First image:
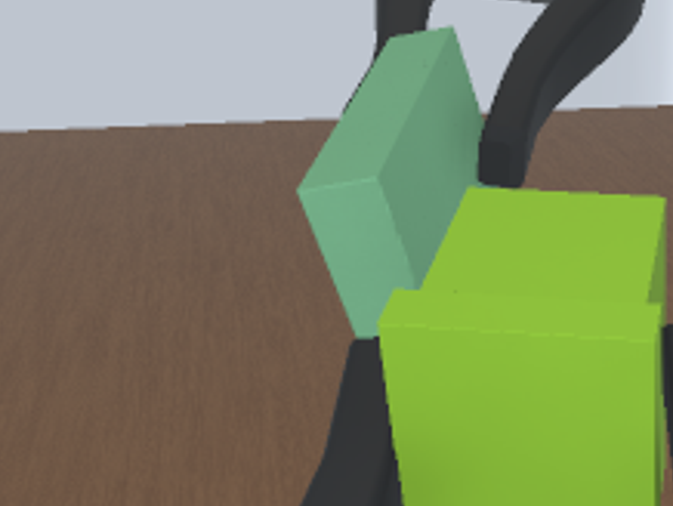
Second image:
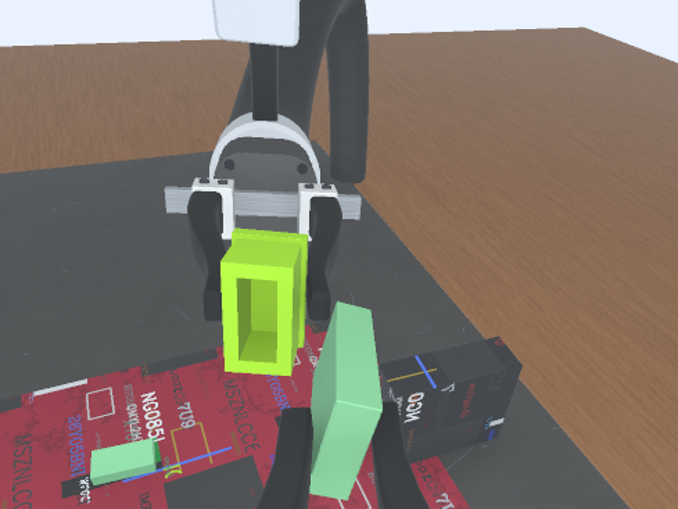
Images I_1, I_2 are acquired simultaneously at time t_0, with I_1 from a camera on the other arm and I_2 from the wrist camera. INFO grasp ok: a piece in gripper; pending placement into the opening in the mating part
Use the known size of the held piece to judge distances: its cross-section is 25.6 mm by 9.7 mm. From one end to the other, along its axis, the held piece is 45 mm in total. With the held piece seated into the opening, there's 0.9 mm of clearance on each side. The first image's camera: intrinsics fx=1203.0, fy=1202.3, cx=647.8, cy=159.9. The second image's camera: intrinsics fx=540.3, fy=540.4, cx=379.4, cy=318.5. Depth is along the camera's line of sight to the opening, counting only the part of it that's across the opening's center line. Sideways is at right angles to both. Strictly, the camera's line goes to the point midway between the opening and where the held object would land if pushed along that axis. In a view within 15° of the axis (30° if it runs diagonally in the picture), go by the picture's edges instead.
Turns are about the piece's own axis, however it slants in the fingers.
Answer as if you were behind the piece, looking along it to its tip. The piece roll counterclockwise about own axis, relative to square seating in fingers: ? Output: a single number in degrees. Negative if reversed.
-19
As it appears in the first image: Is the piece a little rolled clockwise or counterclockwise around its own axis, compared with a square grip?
Counterclockwise
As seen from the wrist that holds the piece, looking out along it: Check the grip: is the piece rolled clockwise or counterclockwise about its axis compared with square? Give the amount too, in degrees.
Clockwise, 19 degrees
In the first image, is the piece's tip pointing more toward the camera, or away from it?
Toward
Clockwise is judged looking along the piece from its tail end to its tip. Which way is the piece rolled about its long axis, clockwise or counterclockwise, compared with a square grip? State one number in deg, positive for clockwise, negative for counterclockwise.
+19
